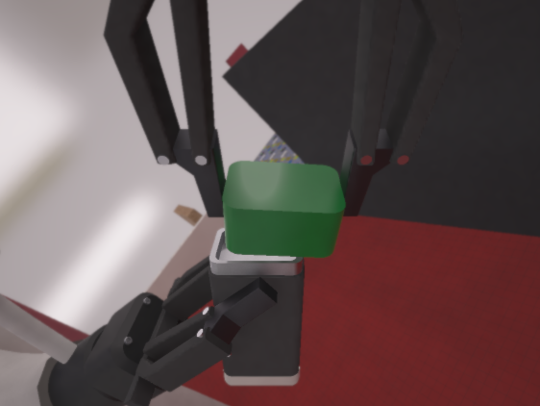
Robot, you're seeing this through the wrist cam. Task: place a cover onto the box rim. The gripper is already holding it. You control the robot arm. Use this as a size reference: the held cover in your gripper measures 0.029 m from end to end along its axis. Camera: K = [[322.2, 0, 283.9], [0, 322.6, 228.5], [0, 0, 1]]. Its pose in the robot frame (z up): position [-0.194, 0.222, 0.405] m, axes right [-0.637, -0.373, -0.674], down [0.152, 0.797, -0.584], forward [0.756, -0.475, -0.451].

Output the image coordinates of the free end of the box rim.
(257, 244)

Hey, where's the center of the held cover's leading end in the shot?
(280, 229)

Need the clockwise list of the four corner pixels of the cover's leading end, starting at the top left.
(232, 204), (327, 208), (336, 258), (223, 254)

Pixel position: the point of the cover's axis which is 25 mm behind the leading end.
(283, 191)

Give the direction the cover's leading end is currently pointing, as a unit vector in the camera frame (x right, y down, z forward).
[-0.07, 0.74, 0.67]

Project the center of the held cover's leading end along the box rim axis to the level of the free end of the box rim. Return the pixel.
(280, 247)

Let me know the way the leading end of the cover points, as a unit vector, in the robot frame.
[0.67, 0.29, -0.68]

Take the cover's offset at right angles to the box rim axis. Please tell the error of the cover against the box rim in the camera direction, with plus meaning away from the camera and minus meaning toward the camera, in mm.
-4.2 mm

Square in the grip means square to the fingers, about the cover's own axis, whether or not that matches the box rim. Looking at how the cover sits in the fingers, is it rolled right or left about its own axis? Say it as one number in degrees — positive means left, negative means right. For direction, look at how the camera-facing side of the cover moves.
0

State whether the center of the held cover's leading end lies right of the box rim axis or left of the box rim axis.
right

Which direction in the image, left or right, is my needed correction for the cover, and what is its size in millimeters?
Left, 12.8 mm

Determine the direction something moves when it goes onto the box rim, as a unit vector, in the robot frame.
[0.54, 0.41, -0.73]

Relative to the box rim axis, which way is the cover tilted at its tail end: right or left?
right

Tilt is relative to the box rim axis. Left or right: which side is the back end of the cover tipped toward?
Right

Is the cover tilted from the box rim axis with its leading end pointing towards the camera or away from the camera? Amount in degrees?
away, 10°

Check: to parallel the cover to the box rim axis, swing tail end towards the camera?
no

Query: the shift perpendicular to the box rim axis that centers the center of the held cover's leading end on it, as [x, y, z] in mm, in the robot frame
[10.2, 1.9, 8.6]

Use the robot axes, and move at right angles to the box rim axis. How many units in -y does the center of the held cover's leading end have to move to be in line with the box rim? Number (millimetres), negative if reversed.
-1.9

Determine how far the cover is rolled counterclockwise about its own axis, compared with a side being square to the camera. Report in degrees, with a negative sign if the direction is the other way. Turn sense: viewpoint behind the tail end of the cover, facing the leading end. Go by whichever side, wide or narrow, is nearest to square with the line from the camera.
4
